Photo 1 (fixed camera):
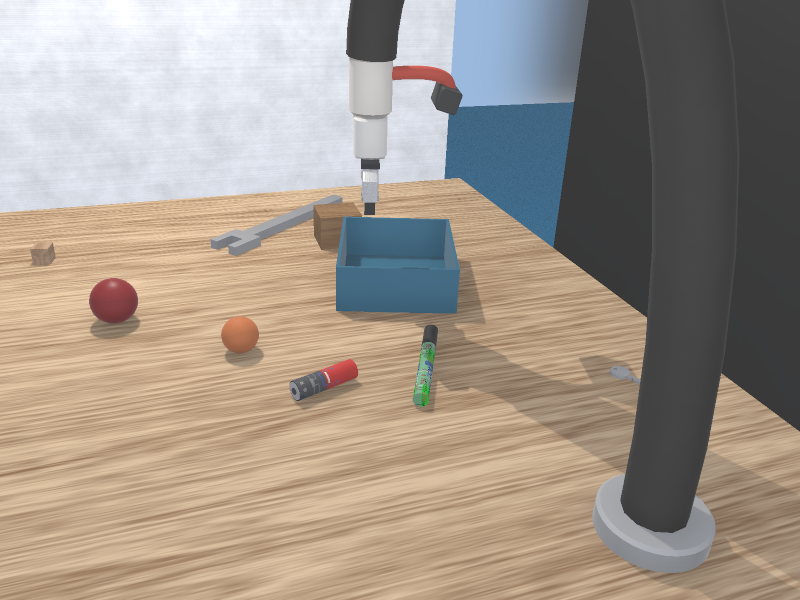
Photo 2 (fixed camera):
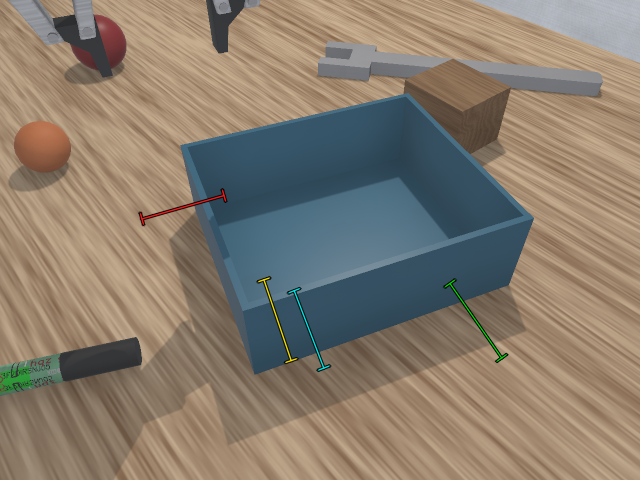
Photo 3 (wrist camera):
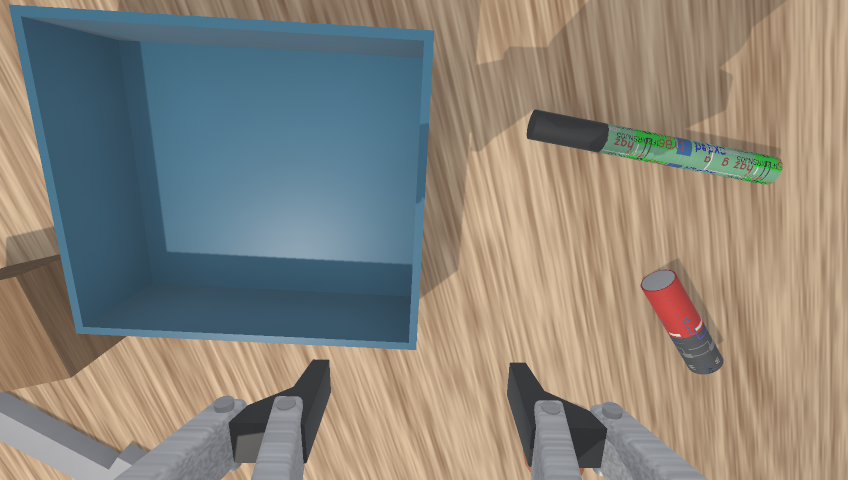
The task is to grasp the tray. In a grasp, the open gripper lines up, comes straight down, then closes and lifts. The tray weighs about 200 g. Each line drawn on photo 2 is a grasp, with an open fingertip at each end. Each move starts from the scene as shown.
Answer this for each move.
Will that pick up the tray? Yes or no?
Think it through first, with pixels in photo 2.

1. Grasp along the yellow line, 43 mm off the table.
Open fingertips: [263, 279] and [291, 360]
Way in: clear.
The fingers overlap it by 17 mm from their tips.
Width at the pads: 4 mm
Once gripped, the pads press on it head-on.
Weight: about 200 g
Center of mass: [341, 223], 100 mm horizontally from the middle of where it's gripped
The pads can hold that.
Answer: Yes

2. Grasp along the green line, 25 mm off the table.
Open fingertips: [449, 283] and [501, 357]
Way in: a finger hits the tray at [465, 234].
Answer: No
